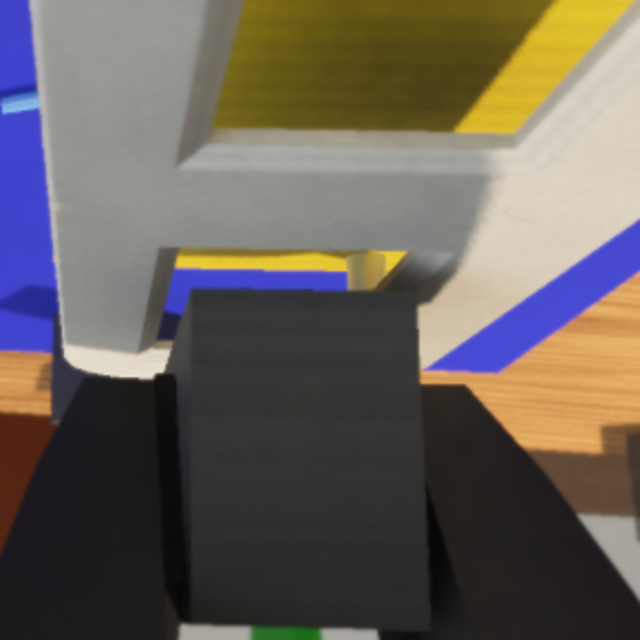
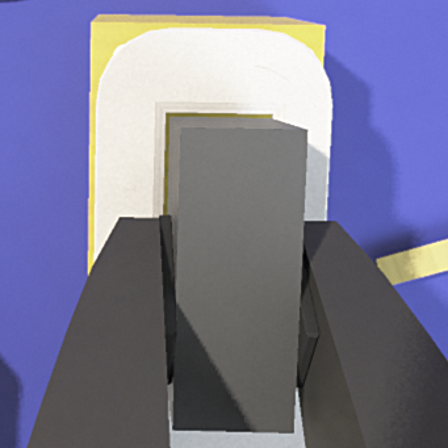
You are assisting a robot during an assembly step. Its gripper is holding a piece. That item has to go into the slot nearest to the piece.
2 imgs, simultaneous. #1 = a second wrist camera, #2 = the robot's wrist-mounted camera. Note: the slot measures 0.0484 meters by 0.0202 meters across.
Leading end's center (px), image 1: [266, 343]
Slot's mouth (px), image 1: [265, 317]
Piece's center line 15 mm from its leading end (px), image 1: [268, 494]
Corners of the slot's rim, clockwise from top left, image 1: [181, 253], [425, 258], [324, 362], [153, 359]
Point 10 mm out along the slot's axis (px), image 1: [266, 416]
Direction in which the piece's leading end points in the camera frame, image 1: [0.02, -0.97, 0.23]
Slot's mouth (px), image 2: [215, 240]
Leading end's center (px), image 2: [216, 243]
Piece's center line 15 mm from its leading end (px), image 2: [227, 263]
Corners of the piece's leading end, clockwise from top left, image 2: [169, 116], [272, 118], [262, 365], [163, 363]
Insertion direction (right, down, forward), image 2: [0.02, -0.12, 0.99]
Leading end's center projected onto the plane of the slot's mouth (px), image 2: [215, 240]
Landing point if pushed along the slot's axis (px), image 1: [266, 317]

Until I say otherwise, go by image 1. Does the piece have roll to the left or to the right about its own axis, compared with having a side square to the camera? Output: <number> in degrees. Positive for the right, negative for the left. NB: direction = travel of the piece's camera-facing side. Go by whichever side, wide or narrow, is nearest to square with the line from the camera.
8

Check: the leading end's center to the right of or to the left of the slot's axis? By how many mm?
0.1 mm right

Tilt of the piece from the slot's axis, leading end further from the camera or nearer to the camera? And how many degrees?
0 degrees
